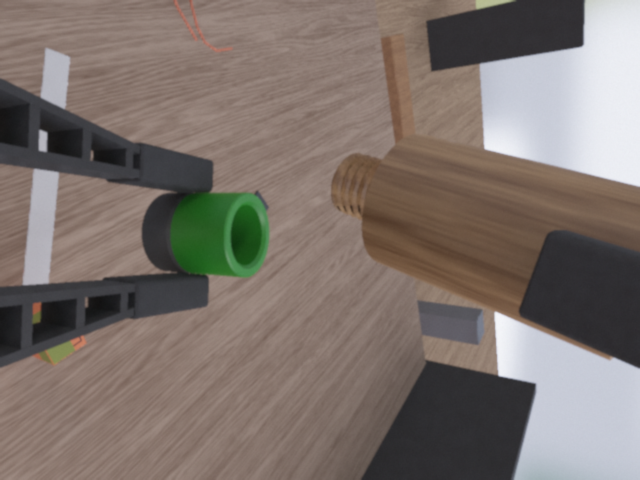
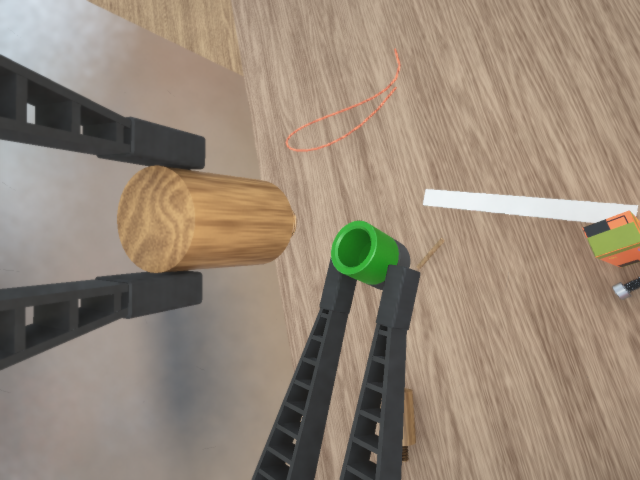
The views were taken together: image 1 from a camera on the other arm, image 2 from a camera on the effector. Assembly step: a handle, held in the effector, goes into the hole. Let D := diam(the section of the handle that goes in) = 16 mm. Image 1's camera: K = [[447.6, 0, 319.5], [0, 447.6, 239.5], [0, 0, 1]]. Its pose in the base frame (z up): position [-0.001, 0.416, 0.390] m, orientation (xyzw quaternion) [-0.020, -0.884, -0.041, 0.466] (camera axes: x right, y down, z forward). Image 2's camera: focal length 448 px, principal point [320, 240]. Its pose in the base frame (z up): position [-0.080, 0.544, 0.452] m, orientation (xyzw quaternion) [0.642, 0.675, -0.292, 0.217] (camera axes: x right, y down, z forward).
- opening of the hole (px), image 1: [249, 235]
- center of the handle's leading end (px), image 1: [350, 182]
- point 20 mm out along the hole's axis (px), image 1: [314, 237]
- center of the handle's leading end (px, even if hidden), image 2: [280, 223]
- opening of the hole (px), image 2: [352, 246]
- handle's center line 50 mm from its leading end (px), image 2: [192, 220]
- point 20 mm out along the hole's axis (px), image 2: [322, 231]
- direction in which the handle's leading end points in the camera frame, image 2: [0.45, -0.02, 0.89]
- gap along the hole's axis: 29.9 mm
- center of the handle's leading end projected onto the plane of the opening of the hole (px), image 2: [327, 246]
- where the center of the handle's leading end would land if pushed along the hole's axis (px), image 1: [248, 184]
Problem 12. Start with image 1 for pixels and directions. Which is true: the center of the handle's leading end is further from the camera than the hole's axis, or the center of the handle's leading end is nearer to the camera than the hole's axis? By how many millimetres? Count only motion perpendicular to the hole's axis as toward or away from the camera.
nearer, 0.4 mm
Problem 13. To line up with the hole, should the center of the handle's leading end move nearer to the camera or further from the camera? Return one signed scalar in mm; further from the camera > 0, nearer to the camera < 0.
0.4
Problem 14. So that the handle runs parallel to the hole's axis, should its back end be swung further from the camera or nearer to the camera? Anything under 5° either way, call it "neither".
further
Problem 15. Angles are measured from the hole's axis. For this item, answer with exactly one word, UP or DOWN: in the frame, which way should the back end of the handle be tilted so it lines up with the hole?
UP
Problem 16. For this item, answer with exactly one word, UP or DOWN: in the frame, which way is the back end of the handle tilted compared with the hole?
DOWN
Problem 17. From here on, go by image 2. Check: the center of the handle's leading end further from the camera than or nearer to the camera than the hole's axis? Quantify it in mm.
further, 13.6 mm
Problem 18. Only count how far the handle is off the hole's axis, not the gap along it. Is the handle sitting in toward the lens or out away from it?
out
